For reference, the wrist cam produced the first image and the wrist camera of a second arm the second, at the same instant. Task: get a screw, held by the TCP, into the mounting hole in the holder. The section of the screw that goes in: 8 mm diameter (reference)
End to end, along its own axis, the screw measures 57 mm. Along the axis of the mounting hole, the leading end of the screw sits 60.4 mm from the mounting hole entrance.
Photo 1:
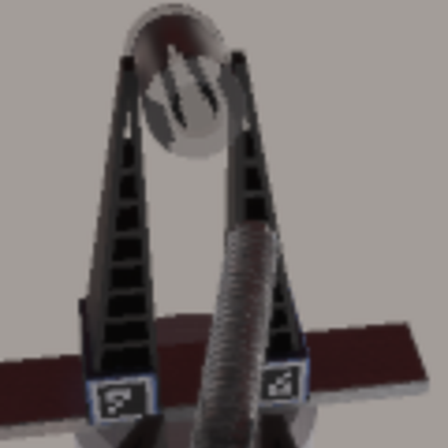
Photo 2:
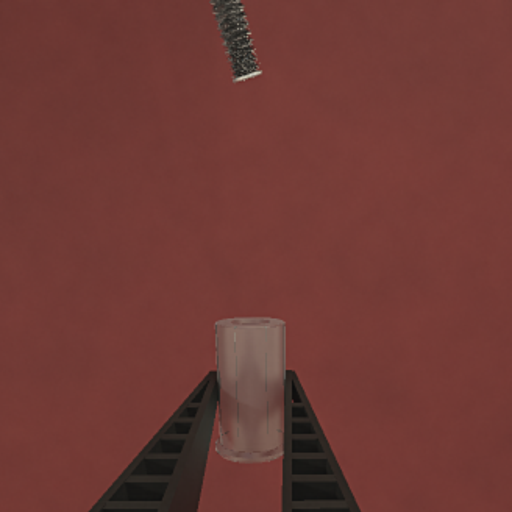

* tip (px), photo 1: [253, 240]
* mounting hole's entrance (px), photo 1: [196, 109]
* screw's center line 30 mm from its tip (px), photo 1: [229, 393]
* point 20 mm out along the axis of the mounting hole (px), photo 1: [209, 142]
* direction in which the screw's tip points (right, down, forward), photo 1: [0.08, -0.79, 0.61]
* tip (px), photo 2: [247, 78]
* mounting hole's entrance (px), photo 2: [250, 321]
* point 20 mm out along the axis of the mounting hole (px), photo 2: [248, 248]
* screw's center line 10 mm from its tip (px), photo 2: [234, 29]
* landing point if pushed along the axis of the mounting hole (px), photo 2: [253, 322]
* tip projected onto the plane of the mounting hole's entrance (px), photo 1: [201, 117]

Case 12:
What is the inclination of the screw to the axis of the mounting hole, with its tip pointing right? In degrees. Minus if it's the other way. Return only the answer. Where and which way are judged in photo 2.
17

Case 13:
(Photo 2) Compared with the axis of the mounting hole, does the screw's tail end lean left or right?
left

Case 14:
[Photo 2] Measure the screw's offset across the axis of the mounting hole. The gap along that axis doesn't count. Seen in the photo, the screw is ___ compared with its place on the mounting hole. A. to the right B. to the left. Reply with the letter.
A

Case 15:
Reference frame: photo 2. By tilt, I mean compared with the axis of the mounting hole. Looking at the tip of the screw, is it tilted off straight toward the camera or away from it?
Away

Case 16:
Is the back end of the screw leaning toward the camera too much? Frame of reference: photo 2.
Yes

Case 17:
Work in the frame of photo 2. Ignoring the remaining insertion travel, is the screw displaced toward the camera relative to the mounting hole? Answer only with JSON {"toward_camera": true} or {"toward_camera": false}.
{"toward_camera": true}

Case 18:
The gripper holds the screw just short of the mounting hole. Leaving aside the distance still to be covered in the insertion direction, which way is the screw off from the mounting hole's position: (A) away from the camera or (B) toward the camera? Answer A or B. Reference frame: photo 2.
B
